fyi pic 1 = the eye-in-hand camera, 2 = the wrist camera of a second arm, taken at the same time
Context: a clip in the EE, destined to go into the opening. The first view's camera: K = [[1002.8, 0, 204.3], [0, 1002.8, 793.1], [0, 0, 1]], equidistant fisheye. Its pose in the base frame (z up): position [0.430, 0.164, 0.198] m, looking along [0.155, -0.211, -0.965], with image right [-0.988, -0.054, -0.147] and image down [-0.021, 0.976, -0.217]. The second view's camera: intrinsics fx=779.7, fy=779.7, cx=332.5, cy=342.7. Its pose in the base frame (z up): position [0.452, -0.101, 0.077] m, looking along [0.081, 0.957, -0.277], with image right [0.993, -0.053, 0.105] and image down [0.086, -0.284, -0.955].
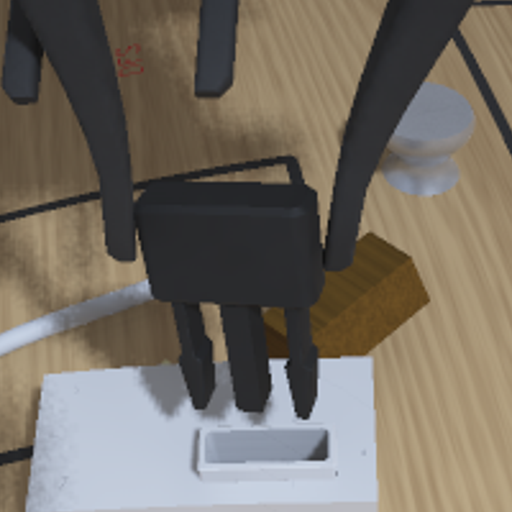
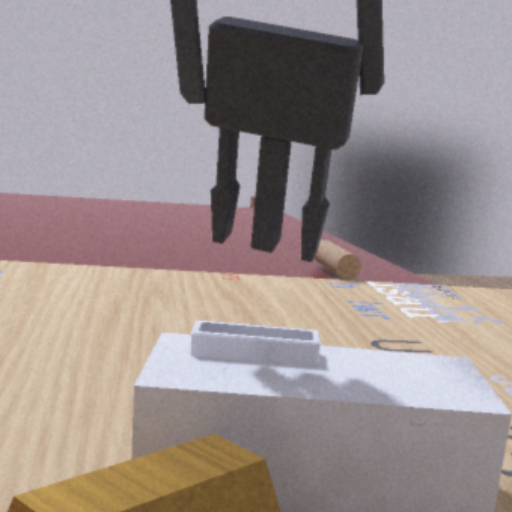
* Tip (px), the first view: (255, 401)
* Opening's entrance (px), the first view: (266, 445)
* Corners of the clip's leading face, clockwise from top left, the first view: (204, 384), (317, 395), (308, 419), (192, 408)
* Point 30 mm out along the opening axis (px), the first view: (249, 352)
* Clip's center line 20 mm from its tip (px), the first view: (241, 310)
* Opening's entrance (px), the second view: (257, 331)
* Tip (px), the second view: (265, 245)
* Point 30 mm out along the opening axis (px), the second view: (268, 188)
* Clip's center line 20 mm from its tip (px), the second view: (275, 152)
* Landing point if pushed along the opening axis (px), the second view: (258, 328)
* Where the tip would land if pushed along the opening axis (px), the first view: (264, 454)
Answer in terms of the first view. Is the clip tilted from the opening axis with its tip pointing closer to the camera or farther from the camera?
Closer
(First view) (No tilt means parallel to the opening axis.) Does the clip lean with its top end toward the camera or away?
away
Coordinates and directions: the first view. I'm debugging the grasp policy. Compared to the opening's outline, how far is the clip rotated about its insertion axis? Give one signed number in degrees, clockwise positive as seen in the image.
12°
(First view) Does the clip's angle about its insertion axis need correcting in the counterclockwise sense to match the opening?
Yes.
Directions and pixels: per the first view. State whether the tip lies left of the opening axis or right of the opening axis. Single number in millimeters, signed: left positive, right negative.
1
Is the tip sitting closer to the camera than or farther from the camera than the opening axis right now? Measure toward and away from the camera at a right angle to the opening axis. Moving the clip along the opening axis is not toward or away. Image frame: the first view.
Closer
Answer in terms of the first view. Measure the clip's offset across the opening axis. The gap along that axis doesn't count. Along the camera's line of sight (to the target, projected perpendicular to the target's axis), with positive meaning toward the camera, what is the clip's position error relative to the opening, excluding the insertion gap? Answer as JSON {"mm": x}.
{"mm": 2}
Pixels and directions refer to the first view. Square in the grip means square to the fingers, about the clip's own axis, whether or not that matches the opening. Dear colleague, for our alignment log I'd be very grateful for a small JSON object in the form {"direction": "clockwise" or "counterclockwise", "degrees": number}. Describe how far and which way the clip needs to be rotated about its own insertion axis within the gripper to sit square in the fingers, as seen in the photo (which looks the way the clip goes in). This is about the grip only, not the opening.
{"direction": "counterclockwise", "degrees": 15}
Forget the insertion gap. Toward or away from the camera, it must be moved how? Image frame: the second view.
Toward the camera
